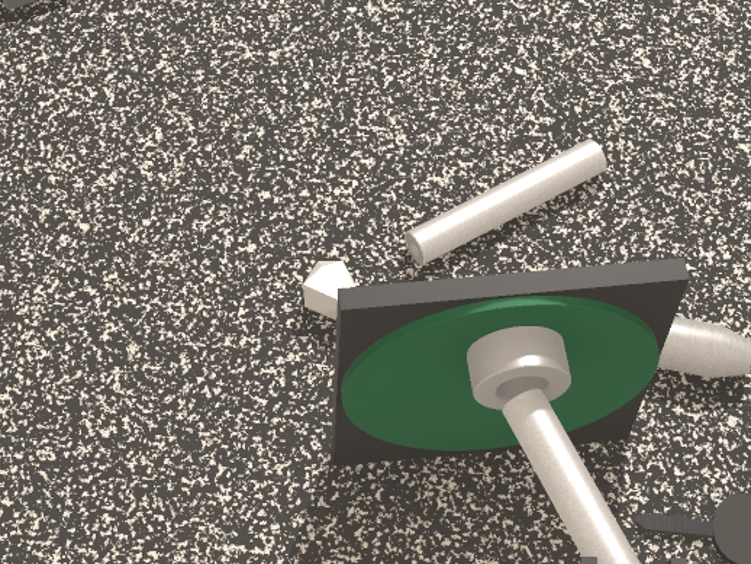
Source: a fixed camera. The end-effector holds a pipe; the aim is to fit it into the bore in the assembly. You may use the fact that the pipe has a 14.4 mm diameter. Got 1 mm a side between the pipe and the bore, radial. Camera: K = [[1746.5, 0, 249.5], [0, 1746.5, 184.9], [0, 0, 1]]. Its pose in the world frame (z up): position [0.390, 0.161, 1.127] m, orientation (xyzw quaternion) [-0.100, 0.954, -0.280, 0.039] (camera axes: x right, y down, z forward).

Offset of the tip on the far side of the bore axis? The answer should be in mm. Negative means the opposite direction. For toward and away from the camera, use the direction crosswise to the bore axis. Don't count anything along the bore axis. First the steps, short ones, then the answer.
Tip at [522, 401], bore at [522, 388]
Gap along the axis ≈ 2.4 mm
Pushed straight in, it lands at [521, 394]
Its miss has a component of 5.8 px further from the camera
Scale that way ≈ 1.34 px/mm
Offset = 5.8 / 1.34 = 4.3 mm
Final answer: 4.3
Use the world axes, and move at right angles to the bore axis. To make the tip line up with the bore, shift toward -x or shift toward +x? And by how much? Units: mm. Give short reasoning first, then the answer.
Move to the right ≈ 0.8 mm, along [-0.94, -0.29, 0.19]
Move further from the camera ≈ -4.3 mm, along [-0.18, -0.06, -0.98]
x: 0.8 × -0.94 + -4.3 × -0.18 = 0.0 mm
Final answer: 0.0 mm
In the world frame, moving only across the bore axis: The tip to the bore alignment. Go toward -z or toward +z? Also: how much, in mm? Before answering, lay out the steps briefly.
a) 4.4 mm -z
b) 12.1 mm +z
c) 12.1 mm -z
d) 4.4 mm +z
Move to the right ≈ 0.8 mm, along [-0.94, -0.29, 0.19]
Move further from the camera ≈ -4.3 mm, along [-0.18, -0.06, -0.98]
z: 0.8 × 0.19 + -4.3 × -0.98 = 4.4 mm
Final answer: d
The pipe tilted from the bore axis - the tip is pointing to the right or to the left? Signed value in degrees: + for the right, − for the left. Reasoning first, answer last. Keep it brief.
Tip at [522, 401]
50 mm back along its center line: [599, 538]
If it were straight, that would be at [551, 550]
The difference has a component of 49.7 px to the right
At about 3.32 px/mm, that's 49.7 / 3.32 = 15.0 mm
Its tail end leans asin(15.0 / 50) = 17° that way, so its tip points to the left
Final answer: -17
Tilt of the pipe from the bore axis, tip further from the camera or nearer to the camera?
nearer
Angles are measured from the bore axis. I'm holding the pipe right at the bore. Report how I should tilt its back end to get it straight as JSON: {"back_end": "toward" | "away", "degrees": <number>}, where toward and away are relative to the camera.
{"back_end": "toward", "degrees": 4}
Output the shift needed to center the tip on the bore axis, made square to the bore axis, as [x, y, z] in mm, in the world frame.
[0.0, 0.0, 4.4]
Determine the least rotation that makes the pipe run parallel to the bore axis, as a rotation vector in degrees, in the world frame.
[1, 0, -18]
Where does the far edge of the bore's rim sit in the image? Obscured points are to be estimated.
[524, 399]
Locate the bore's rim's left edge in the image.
[496, 393]
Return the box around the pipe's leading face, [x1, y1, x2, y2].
[502, 388, 542, 414]
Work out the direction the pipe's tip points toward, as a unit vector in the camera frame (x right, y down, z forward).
[-0.39, -0.78, 0.49]
